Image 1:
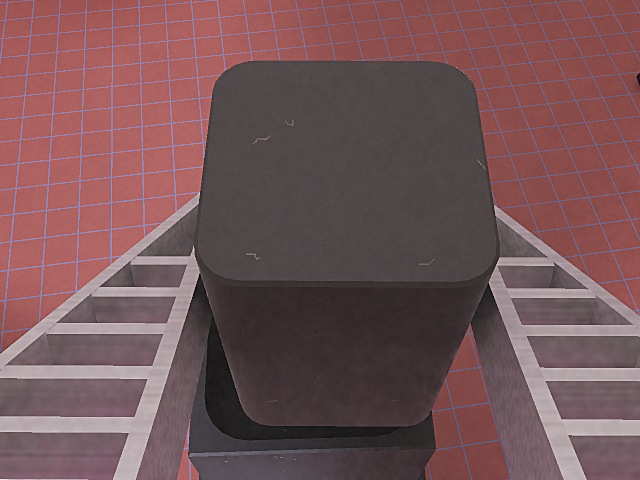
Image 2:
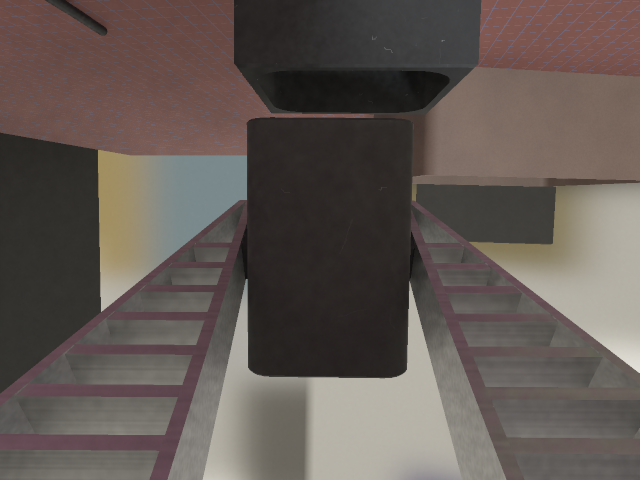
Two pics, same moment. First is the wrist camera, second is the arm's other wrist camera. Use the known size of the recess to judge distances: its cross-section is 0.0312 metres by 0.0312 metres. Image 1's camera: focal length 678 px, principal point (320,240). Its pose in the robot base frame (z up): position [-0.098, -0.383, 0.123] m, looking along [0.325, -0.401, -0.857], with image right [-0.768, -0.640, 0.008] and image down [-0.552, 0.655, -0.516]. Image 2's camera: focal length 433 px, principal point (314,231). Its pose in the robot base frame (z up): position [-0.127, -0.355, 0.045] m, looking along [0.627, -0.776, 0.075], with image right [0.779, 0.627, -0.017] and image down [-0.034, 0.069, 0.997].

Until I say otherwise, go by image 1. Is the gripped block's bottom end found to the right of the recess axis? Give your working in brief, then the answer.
Leading end at (336,335), recess at (309,336)
Gap along the axis ≈ 6.7 mm
Pushed straight in, it lands at (335,352)
Its miss has a component of 26.2 px to the right
Scale that way ≈ 6.54 px/mm
Offset = 26.2 / 6.54 = 4.0 mm
Answer: Yes
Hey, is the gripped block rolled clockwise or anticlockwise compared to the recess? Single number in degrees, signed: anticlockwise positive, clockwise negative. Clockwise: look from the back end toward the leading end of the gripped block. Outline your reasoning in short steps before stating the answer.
Across its leading end, its midline runs from (244,334) to (428,335)
Matched to the recess, that would run from (244,338) to (428,332)
So it's rolled about 2° clockwise
Answer: -2
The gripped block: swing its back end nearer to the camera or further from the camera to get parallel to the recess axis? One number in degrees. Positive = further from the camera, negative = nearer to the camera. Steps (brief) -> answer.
Leading end at (336,335)
30 mm back along its center line: (342,219)
If it were straight, that would be at (344,222)
The difference has a component of 2.7 px further from the camera
At about 7.97 px/mm, that's 2.7 / 7.97 = 0.3 mm
Its back end leans asin(0.3 / 30) = 1° that way, so its leading end points nearer to the camera
Answer: -1
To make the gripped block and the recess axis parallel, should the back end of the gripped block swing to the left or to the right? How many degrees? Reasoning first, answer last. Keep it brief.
Leading end at (336,335)
30 mm back along its center line: (342,219)
If it were straight, that would be at (344,222)
The difference has a component of 2.4 px to the left
At about 9.47 px/mm, that's 2.4 / 9.47 = 0.3 mm
Its back end leans asin(0.3 / 30) = 1° that way, so its leading end points to the right
Answer: Right, 1°
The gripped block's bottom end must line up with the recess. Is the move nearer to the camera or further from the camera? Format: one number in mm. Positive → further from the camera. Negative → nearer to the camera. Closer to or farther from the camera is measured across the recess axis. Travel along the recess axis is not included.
2.6
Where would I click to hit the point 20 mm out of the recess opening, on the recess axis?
(308,274)
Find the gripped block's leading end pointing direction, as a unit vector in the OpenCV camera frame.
[0.00, 0.53, 0.85]
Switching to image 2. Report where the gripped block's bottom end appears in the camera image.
(328,130)
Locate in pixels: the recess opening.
(350,95)
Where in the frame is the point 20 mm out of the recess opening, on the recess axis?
(348,204)
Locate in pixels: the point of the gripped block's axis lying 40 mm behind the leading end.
(326,347)
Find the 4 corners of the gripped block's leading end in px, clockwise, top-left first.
(242,116), (419,117), (390,140), (264,139)
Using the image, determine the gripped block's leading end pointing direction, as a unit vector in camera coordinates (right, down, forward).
[0.01, -1.00, -0.09]
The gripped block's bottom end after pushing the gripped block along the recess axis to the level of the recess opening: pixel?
(329,91)
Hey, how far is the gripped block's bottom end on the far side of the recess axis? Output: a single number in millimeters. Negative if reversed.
-2.8
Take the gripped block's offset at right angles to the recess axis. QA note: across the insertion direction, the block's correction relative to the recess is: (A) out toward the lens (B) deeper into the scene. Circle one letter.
B
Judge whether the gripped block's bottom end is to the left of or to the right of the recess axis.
Left
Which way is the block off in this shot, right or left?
It's off to the left.
